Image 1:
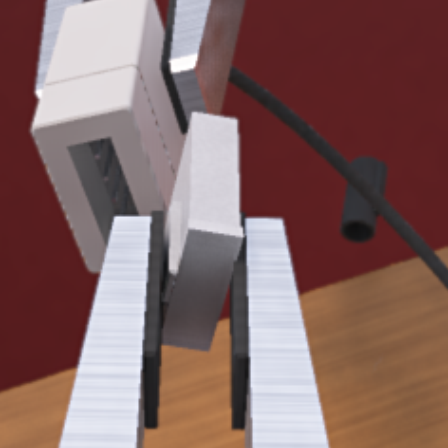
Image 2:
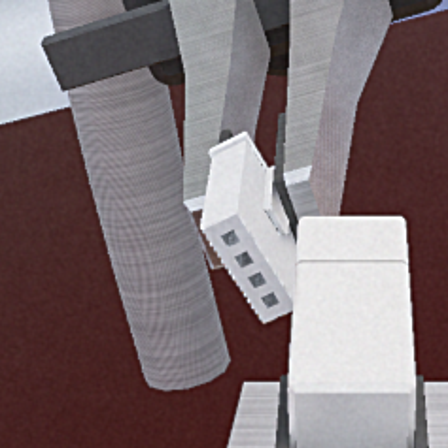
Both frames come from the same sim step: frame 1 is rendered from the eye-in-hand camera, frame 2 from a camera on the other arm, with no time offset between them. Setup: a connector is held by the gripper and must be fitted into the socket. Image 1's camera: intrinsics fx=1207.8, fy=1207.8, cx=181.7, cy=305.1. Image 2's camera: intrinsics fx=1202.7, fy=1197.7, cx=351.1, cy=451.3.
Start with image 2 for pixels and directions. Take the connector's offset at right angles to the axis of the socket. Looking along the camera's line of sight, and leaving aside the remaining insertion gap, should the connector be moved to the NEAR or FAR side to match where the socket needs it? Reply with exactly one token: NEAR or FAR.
FAR
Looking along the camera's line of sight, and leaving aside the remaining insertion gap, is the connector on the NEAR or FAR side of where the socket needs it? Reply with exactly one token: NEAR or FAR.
NEAR
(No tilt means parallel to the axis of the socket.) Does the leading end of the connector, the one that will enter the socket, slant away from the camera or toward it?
toward
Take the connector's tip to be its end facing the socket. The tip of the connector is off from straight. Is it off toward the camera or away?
toward
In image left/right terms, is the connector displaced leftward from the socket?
Yes
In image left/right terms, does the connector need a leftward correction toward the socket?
No
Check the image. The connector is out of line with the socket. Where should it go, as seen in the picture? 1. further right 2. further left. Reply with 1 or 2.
1
